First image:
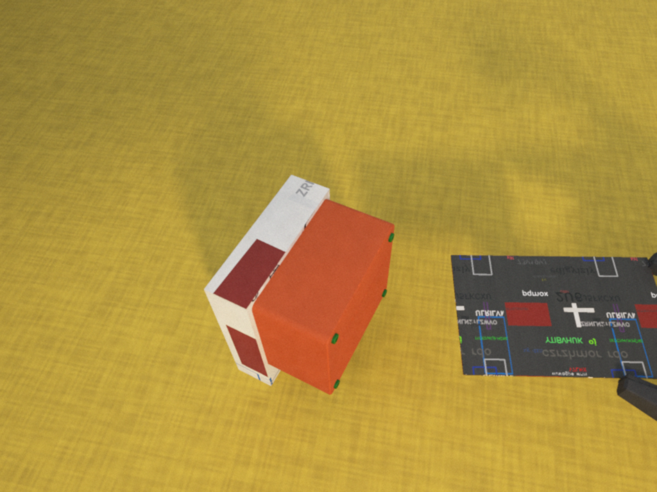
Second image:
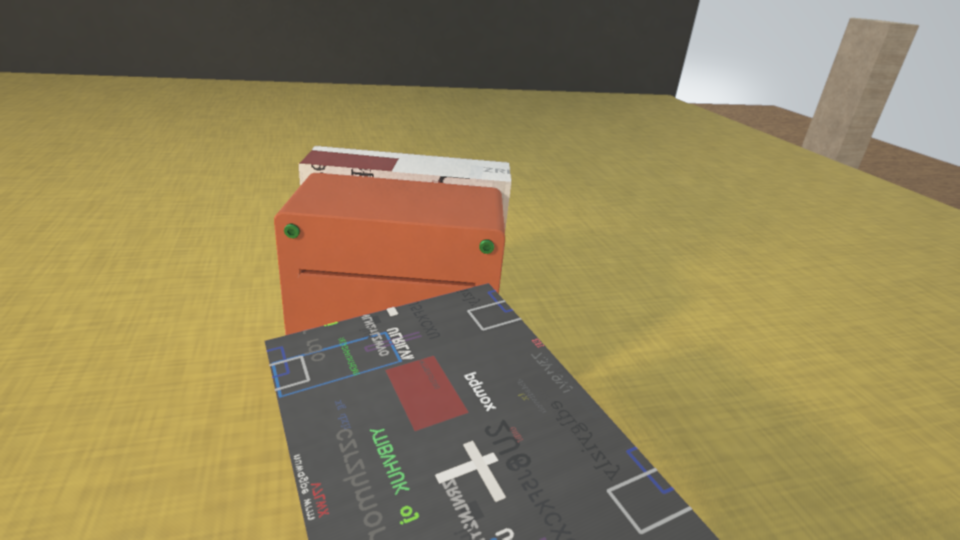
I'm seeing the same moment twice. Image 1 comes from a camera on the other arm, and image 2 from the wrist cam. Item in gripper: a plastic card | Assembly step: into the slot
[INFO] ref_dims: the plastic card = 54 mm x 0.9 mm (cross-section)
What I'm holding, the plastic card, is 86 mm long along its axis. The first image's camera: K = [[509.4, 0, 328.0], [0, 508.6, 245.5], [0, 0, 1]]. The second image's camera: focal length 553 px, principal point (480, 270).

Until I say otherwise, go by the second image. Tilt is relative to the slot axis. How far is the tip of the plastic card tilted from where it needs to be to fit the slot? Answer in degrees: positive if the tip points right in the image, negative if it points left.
-25.0°
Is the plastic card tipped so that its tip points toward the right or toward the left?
Its tip points toward the left.
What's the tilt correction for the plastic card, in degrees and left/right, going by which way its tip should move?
25.0° right
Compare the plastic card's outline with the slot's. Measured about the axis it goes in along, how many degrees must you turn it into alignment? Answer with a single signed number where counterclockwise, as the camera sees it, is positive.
-5.6 degrees
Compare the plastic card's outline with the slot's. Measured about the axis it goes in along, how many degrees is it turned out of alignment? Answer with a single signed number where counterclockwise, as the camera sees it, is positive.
+5.6 degrees
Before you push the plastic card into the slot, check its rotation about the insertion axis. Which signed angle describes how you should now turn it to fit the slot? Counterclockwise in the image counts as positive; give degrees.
-5.6°
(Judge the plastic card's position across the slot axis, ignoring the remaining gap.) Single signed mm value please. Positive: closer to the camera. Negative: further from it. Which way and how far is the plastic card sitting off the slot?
16.0
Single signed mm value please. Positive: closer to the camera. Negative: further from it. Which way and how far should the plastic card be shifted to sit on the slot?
-16.0
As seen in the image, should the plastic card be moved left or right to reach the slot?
Left
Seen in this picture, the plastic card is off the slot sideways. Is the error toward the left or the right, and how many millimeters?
Toward the right, 1.5 mm
